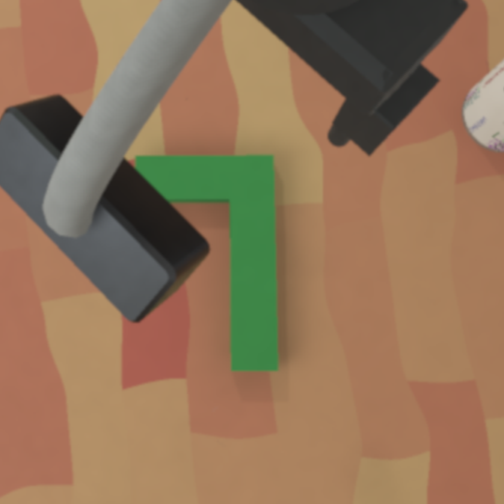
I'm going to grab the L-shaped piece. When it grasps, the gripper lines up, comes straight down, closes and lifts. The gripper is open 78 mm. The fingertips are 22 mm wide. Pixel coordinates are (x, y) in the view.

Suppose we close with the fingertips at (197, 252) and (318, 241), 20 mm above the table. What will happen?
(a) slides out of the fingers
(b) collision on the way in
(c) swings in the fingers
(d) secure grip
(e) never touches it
e
